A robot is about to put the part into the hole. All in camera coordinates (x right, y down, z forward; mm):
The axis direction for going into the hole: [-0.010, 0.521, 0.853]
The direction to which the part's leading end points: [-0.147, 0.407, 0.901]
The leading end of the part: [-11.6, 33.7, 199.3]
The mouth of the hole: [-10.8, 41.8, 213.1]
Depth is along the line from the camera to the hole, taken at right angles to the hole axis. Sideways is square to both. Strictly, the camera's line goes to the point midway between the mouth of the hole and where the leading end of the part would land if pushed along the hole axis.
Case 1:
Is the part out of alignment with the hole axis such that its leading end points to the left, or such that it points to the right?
left

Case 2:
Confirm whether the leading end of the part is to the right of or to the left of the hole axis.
left

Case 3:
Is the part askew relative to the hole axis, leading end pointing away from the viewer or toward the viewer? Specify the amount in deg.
8.0° away
